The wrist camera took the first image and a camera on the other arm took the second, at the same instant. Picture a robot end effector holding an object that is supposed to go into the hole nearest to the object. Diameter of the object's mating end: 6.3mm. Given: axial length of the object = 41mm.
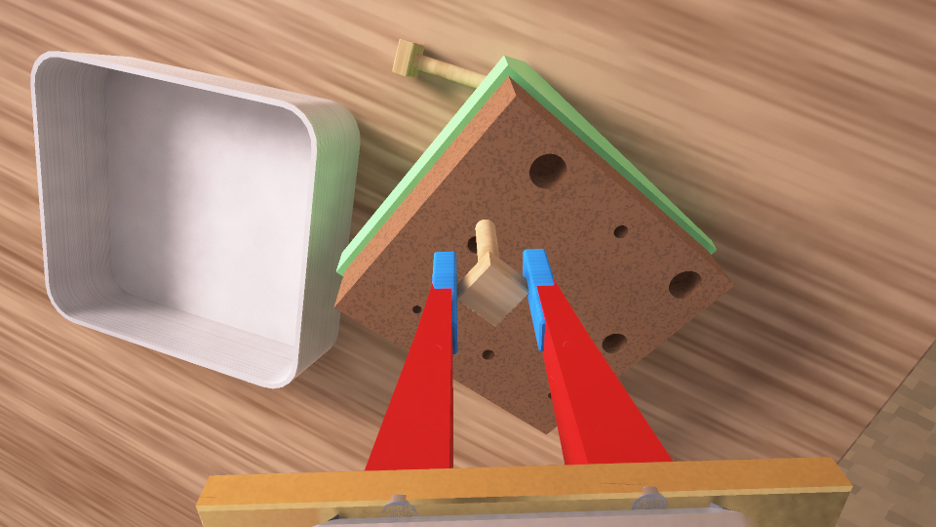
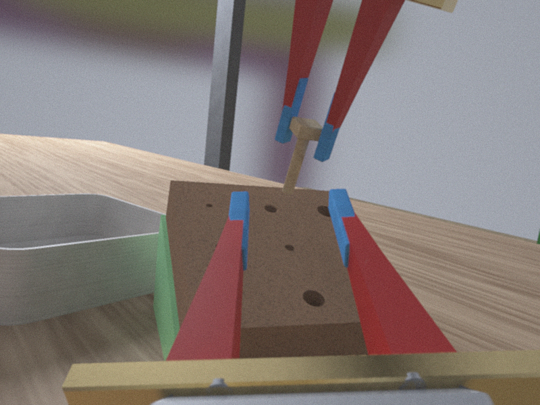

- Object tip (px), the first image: [485, 228]
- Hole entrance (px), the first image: [478, 245]
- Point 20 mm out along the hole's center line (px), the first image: [480, 276]
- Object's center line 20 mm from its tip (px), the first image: [488, 257]
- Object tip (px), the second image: [287, 191]
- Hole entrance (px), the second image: [271, 208]
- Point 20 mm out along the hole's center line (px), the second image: [279, 176]
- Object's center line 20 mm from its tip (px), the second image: [297, 159]
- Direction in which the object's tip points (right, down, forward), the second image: [-0.25, 0.86, 0.46]
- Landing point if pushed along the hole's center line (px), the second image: [284, 203]
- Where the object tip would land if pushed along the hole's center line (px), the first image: [483, 216]

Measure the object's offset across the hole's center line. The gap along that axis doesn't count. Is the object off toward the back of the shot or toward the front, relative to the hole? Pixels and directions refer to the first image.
Toward the front

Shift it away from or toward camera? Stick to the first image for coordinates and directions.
Away

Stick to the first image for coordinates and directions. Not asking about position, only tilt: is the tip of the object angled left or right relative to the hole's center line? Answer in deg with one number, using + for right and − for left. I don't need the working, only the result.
0

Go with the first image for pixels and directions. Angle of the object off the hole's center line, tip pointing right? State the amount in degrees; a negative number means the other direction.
0

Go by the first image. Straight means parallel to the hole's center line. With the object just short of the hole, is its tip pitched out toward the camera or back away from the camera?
Back away from the camera

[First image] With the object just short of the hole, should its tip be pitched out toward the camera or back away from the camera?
Out toward the camera

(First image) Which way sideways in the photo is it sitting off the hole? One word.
right

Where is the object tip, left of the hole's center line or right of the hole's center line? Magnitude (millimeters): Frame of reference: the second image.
Right, 6.3 mm

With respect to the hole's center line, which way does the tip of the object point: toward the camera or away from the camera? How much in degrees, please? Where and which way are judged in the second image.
Toward, 3 degrees

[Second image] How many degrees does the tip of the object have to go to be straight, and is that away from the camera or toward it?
3°, away from the camera
